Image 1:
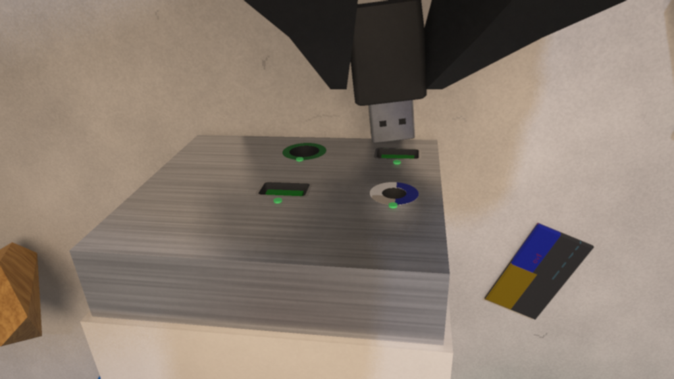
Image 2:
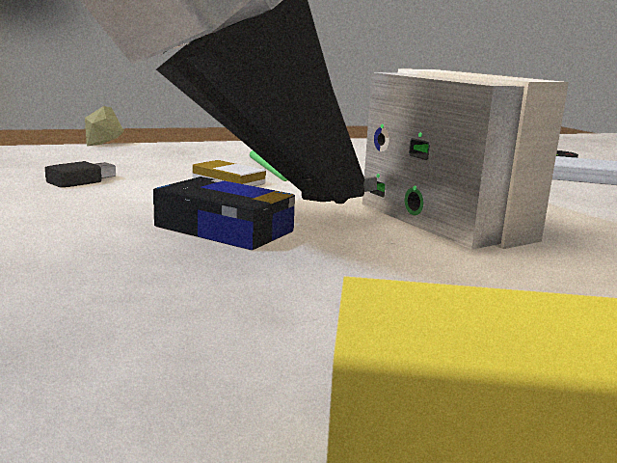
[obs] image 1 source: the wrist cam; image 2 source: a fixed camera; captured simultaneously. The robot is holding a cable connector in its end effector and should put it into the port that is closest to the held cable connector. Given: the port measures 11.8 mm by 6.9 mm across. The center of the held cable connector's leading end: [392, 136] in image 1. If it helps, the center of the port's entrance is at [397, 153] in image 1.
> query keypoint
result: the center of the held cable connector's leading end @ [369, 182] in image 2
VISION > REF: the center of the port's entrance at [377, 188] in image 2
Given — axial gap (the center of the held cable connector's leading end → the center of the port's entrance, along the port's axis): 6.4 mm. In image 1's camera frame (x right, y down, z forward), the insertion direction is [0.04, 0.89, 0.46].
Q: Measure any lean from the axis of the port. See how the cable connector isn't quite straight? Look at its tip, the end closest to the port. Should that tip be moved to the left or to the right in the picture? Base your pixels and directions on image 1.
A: Left
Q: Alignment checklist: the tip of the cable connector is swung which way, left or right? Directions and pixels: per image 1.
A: right
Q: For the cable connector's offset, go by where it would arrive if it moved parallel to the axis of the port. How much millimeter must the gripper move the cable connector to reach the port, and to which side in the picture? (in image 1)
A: 1.5 mm to the right
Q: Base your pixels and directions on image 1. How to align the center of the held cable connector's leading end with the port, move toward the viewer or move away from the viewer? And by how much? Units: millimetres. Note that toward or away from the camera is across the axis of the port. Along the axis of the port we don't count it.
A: 3.6 mm away
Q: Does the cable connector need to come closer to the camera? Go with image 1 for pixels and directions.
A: No.
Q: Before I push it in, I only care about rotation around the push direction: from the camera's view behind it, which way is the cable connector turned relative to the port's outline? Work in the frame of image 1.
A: Counterclockwise
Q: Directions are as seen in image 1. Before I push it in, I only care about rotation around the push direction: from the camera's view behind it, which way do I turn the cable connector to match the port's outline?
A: Clockwise
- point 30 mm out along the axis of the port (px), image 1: [400, 44]
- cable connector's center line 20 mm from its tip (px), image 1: [387, 62]
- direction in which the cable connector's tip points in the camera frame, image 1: [0.12, 0.89, 0.44]
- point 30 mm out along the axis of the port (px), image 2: [326, 193]
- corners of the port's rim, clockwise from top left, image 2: [370, 178], [385, 184], [384, 197], [369, 192]
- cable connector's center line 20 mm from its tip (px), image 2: [336, 187]
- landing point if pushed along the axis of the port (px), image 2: [379, 181]
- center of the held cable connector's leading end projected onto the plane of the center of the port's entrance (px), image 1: [392, 158]
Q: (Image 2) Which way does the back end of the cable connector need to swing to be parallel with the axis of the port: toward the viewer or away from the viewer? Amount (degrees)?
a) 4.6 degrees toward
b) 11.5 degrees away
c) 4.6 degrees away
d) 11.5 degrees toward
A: c
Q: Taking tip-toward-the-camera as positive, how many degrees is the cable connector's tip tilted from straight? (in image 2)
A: -4.6 degrees
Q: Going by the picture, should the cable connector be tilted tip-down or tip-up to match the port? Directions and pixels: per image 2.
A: tip-down
